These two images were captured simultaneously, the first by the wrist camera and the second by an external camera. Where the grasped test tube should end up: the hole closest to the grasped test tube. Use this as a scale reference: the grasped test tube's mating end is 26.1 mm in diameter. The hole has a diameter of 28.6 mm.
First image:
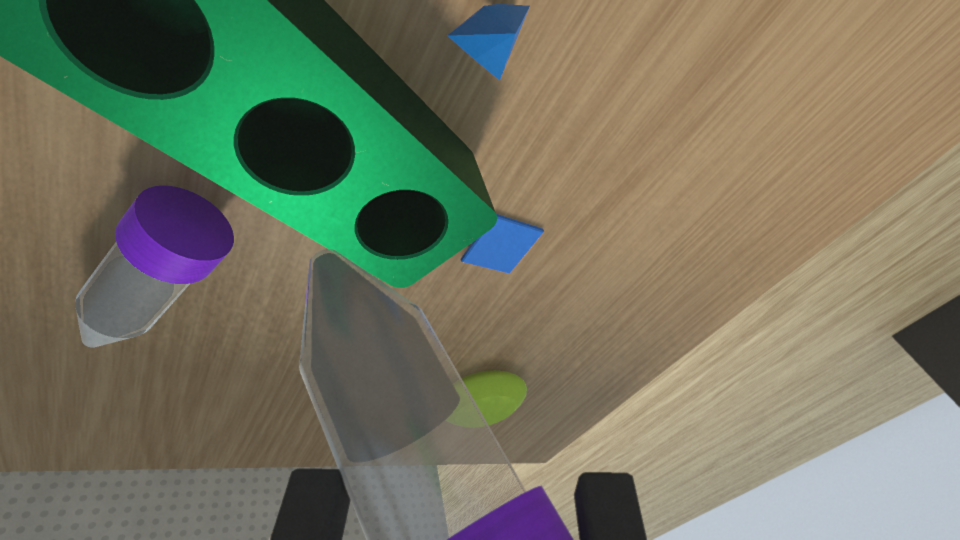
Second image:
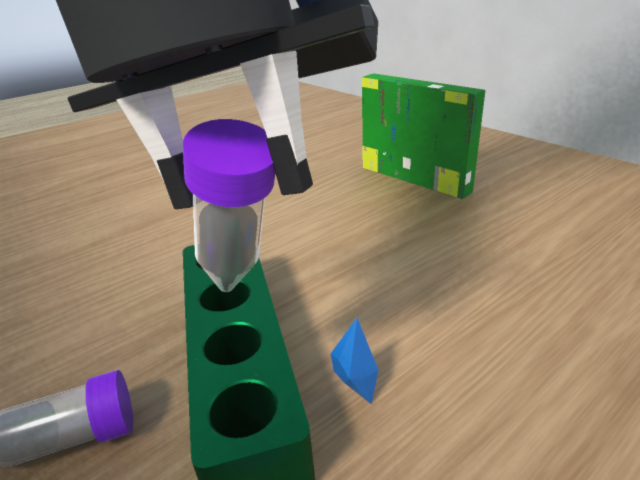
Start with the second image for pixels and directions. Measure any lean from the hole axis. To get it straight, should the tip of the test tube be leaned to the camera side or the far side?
Lean it 17° to the camera side.
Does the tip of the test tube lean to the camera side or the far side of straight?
It leans to the far side, by 17°.
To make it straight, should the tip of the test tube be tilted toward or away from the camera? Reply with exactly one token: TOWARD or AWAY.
TOWARD
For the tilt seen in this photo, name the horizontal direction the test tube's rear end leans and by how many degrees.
Right, 8°
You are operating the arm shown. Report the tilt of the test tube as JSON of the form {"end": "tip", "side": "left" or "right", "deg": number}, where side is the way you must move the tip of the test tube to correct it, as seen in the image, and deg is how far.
{"end": "tip", "side": "right", "deg": 8}
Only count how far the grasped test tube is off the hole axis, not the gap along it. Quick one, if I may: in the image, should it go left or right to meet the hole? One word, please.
left
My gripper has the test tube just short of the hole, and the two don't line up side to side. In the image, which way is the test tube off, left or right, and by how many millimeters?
Right, 2.6 mm
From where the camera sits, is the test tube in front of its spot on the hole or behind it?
in front
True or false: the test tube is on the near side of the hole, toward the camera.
True
